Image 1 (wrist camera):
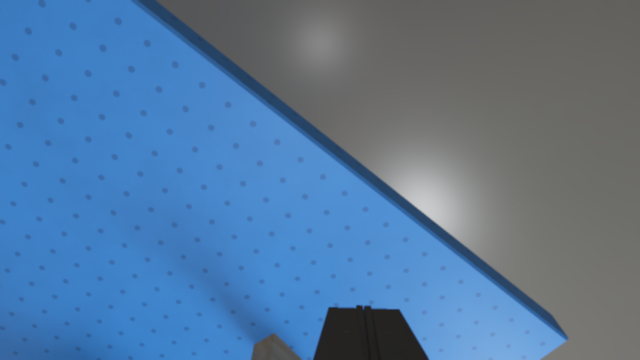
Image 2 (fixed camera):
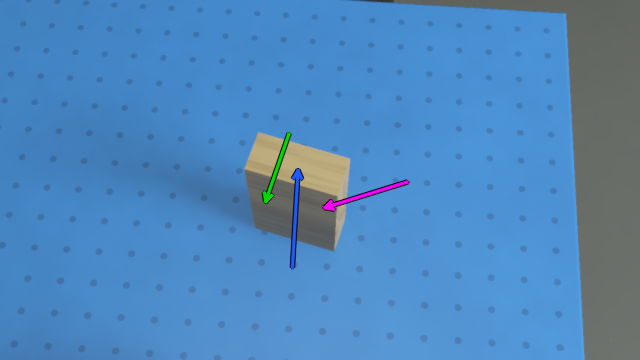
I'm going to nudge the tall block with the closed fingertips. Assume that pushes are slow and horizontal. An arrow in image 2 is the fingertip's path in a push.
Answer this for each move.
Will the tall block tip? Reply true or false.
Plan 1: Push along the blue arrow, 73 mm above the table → true
